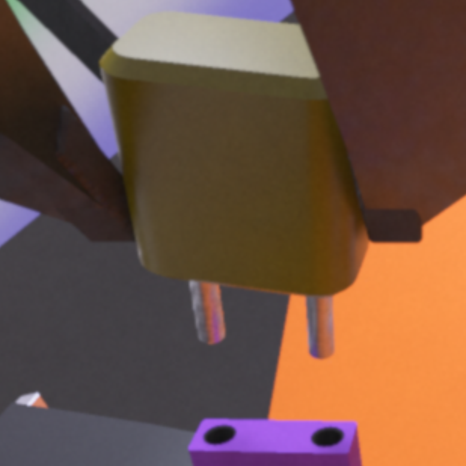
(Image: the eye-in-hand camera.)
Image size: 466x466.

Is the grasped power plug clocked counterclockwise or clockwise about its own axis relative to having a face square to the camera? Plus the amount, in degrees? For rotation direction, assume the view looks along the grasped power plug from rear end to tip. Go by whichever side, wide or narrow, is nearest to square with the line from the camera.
20° clockwise
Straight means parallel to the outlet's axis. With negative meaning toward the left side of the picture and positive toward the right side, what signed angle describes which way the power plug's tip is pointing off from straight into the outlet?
-4°
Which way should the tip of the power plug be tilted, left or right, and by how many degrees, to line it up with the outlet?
Right, 4 degrees
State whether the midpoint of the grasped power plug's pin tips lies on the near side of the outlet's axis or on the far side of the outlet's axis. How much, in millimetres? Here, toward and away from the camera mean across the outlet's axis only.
6.2 mm to the far side
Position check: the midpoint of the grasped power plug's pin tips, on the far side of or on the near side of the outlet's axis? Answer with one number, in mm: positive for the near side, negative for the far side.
-6.2
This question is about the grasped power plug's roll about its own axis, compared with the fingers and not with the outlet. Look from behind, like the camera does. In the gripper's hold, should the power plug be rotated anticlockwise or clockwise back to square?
It should be rotated anticlockwise by 8 degrees.
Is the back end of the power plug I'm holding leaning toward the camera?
Yes.
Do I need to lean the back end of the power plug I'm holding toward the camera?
No.
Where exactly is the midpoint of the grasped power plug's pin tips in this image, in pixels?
(266, 344)
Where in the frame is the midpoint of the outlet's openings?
(273, 435)
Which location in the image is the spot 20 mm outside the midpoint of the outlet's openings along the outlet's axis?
(253, 335)
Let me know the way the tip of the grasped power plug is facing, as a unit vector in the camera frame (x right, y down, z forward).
[-0.04, 0.74, 0.67]
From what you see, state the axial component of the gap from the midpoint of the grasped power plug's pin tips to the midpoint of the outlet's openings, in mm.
14.3
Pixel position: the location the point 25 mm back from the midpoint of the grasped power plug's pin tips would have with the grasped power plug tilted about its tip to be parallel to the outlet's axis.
(240, 206)
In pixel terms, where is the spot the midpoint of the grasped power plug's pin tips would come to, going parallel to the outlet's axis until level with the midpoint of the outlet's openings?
(279, 413)
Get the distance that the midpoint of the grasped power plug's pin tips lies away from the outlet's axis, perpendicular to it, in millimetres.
6.5
